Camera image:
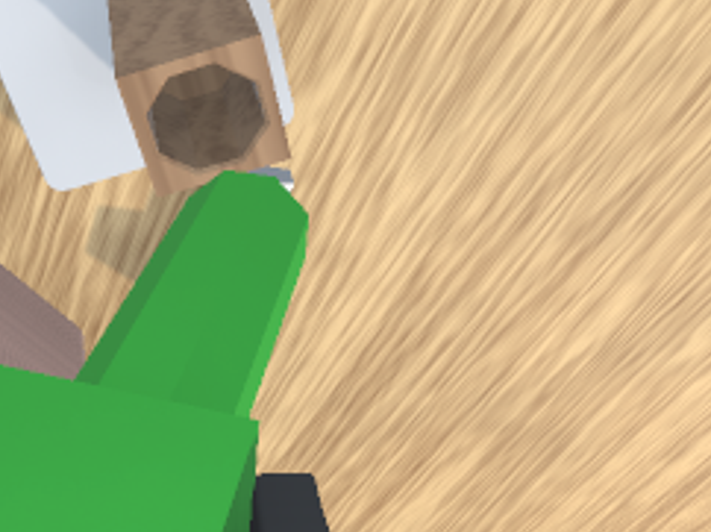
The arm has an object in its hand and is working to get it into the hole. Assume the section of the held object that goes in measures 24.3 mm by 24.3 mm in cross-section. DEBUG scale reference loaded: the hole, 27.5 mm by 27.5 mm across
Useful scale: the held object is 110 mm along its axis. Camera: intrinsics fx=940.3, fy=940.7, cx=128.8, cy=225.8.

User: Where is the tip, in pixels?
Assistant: [246, 227]
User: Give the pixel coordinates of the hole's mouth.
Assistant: [206, 120]
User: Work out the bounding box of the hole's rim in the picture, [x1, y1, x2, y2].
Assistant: [148, 66, 264, 169]
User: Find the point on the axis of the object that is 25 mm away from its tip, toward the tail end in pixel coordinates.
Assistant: [215, 292]
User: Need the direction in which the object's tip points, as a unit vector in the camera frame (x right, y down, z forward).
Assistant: [0.33, -0.47, 0.82]
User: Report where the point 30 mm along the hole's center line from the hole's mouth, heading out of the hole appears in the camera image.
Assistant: [223, 186]
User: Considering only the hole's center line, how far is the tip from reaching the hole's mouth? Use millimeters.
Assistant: 49 mm
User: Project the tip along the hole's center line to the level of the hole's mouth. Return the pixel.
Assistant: [215, 111]
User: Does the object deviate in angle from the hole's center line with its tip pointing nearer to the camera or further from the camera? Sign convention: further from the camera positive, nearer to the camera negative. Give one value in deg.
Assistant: +12
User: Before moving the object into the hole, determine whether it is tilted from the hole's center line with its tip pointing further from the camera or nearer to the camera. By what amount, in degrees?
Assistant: 12 degrees further
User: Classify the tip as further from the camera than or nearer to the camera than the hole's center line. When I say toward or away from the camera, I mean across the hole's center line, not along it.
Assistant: Nearer
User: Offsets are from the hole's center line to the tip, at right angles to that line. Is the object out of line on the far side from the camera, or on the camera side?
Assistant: On the camera side, 2 mm.
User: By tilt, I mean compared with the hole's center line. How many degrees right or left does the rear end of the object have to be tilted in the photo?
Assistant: 20° right.
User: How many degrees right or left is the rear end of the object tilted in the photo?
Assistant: 20° left.
